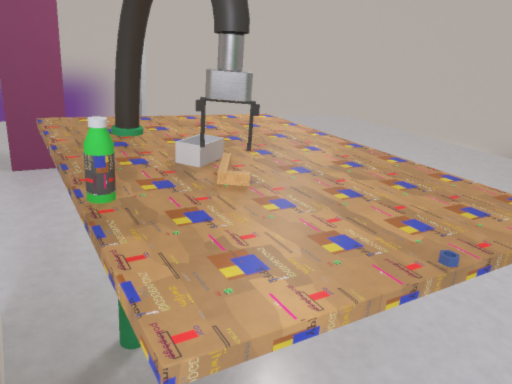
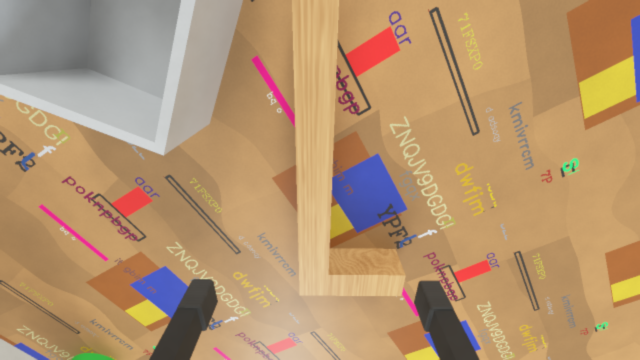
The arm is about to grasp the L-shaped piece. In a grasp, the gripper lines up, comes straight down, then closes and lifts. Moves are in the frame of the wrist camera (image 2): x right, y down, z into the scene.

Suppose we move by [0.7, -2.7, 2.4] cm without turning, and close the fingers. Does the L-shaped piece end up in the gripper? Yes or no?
No

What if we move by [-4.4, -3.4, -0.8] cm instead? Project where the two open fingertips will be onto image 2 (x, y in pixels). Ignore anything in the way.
[101, 214] and [316, 216]

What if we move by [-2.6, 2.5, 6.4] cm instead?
[214, 288] and [344, 288]
